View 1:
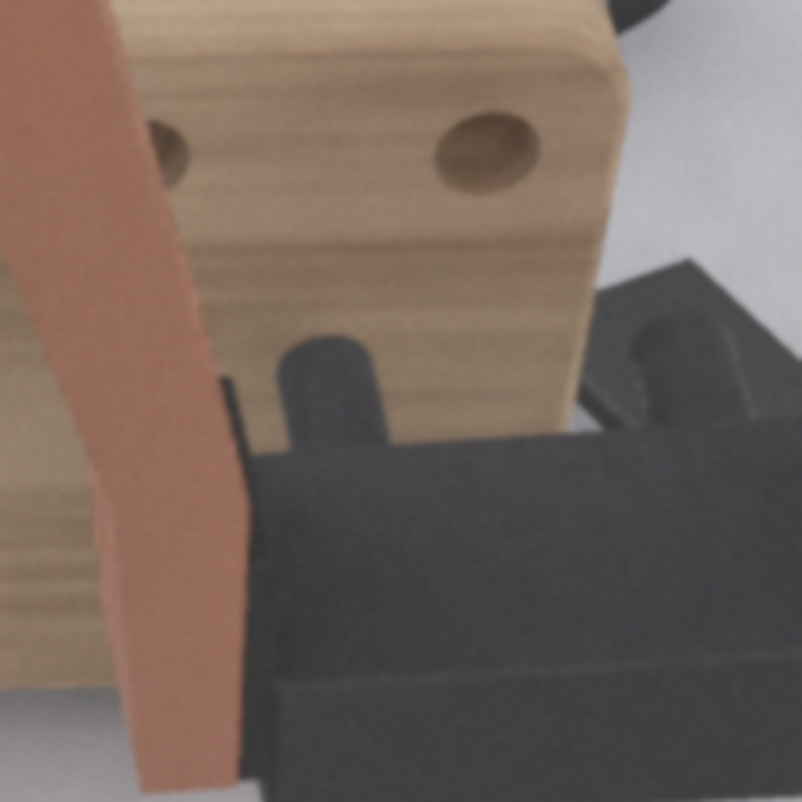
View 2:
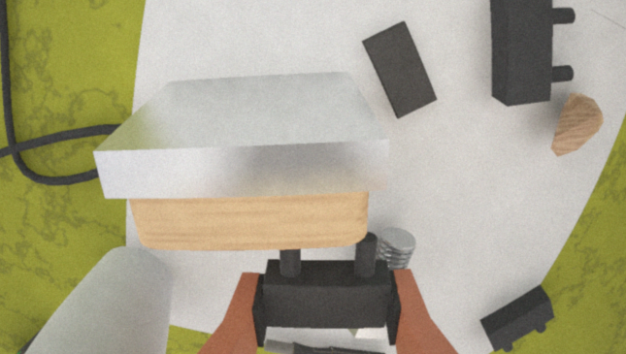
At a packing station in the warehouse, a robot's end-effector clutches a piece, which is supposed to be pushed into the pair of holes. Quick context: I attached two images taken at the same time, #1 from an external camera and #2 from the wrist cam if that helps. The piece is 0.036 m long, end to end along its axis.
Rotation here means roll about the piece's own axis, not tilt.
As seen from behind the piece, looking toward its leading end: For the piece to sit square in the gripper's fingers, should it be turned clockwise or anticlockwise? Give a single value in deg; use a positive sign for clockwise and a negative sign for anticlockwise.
1
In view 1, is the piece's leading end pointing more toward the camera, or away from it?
away
